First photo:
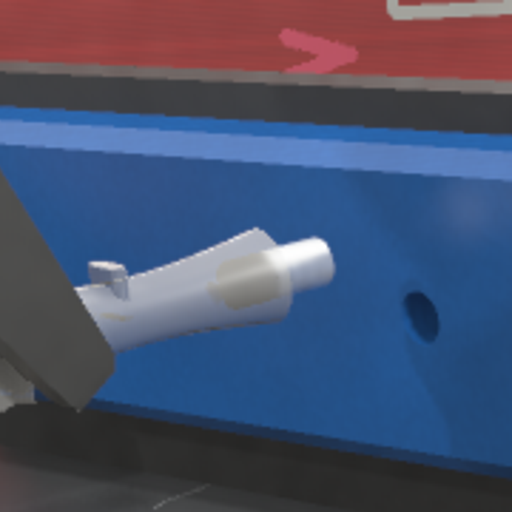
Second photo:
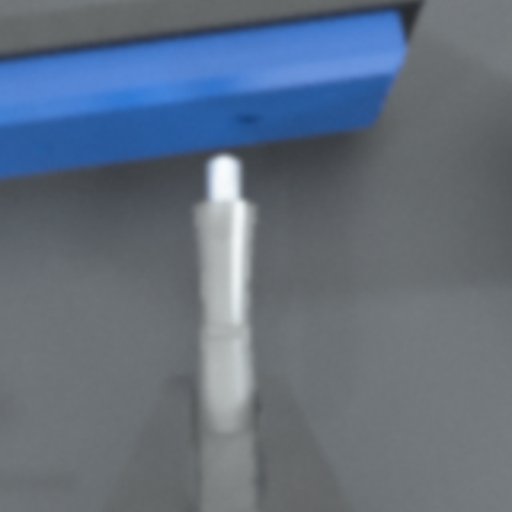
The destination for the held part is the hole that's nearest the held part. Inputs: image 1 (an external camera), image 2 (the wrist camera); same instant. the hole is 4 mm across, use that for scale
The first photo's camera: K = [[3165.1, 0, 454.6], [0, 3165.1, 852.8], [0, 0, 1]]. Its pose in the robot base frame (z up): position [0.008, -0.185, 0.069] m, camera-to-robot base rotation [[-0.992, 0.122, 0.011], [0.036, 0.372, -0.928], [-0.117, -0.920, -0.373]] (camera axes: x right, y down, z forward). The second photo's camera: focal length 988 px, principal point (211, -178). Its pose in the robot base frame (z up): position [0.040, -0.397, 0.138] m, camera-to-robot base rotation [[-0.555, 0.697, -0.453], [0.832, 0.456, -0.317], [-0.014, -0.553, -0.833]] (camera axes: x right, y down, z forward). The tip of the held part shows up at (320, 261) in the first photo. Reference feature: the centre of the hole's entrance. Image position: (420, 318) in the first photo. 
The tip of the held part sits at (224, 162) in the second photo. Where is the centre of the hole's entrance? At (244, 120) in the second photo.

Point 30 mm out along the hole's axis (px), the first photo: (97, 422)
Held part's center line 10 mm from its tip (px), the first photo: (204, 292)
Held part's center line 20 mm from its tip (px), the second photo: (226, 364)
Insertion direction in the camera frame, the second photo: [-0.13, -0.83, 0.55]
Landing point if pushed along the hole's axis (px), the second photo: (217, 110)
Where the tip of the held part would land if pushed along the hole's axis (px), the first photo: (381, 243)
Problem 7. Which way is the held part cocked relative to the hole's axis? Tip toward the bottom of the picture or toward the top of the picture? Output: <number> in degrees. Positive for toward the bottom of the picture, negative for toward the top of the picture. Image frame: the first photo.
1
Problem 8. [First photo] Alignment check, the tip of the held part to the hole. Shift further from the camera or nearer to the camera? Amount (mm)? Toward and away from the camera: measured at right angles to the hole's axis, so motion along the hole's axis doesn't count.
1.8 mm nearer
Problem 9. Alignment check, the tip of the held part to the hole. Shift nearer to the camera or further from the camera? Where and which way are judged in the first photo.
Nearer
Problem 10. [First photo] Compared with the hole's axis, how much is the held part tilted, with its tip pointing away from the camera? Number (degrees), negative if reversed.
-7
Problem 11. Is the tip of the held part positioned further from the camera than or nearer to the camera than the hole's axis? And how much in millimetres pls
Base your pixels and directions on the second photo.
5.5 mm nearer
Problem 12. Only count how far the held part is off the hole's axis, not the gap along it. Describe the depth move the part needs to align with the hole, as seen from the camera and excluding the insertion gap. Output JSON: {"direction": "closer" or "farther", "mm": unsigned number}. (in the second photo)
{"direction": "farther", "mm": 5.5}
